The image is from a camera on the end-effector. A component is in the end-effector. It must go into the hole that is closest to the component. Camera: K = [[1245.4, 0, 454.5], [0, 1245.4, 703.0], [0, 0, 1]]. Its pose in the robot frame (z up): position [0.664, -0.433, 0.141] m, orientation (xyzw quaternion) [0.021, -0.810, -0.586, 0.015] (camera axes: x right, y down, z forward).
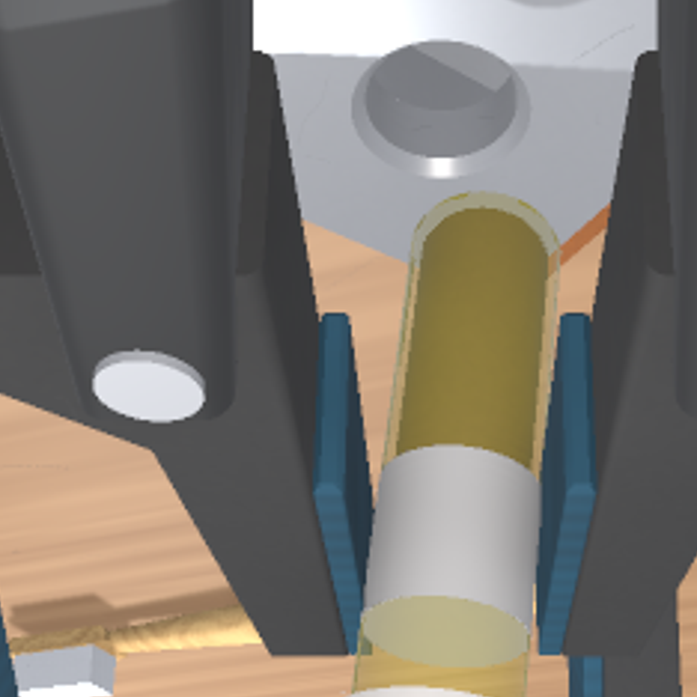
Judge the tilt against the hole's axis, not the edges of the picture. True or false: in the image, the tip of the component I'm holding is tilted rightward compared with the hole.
True

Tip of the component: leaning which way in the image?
Right

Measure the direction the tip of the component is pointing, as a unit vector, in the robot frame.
[-0.10, 0.05, -0.99]

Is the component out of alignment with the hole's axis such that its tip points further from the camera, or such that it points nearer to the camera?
further

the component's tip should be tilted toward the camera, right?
yes

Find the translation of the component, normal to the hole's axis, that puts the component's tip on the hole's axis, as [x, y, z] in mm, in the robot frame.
[3.6, -0.2, 0.0]

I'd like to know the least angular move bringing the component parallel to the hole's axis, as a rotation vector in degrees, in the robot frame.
[-3, -6, 0]

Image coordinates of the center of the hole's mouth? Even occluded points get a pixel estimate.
(441, 113)

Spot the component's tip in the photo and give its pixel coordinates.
(487, 241)

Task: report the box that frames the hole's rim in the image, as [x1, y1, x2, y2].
[365, 52, 517, 168]

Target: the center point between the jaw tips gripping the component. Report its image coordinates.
(454, 584)

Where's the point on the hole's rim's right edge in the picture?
(517, 113)

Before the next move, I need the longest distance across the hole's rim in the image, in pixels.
152 px

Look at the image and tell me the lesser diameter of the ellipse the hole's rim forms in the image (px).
116 px

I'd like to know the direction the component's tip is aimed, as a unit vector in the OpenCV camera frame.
[0.09, -0.93, 0.36]

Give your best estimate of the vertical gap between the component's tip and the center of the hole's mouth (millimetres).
11.9 mm

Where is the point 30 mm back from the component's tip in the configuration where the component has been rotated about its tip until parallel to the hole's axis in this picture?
(490, 599)

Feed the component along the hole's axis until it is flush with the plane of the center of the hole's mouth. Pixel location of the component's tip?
(485, 117)

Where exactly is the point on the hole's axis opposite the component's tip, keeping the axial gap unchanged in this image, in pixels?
(440, 237)
